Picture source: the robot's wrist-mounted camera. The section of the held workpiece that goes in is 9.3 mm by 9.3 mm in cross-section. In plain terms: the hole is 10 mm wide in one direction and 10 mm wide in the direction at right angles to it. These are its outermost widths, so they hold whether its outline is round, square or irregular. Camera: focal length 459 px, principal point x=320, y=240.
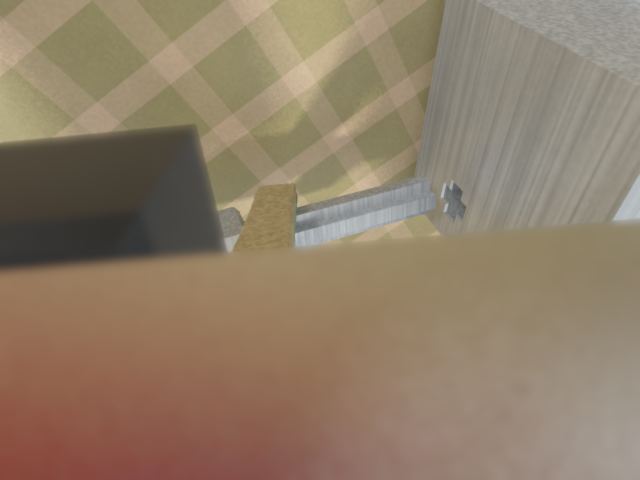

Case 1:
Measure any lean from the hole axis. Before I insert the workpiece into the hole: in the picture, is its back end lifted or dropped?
Dropped
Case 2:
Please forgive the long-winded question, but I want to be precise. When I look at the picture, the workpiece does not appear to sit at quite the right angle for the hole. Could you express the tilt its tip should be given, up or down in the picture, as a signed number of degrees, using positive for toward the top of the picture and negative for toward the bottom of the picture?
-2.6°
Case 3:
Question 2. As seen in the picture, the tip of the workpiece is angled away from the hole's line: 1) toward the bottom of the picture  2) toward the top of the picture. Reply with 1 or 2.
2
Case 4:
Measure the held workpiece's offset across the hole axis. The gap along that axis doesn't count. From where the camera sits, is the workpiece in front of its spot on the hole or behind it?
in front
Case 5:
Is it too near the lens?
Yes
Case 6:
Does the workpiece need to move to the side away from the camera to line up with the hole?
Yes
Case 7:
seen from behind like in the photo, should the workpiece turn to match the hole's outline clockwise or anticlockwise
clockwise
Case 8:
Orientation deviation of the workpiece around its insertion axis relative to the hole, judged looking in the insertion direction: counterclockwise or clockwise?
counterclockwise
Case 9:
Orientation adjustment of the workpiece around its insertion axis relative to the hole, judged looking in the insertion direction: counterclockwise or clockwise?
clockwise
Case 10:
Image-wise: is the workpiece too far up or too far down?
Too far up
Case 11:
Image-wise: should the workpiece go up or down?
Down
